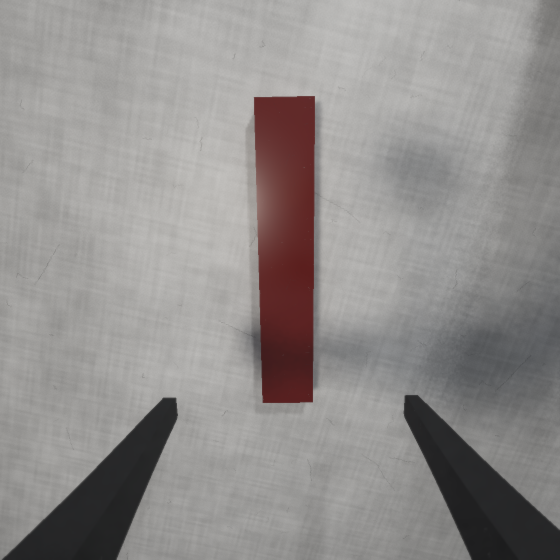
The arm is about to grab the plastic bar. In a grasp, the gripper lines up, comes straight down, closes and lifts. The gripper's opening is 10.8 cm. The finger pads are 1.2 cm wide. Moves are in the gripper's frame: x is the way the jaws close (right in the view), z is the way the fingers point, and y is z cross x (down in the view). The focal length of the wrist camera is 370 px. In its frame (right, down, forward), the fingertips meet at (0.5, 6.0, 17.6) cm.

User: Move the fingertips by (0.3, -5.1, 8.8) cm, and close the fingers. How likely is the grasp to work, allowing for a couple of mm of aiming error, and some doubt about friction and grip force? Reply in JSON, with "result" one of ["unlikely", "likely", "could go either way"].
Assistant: {"result": "could go either way"}
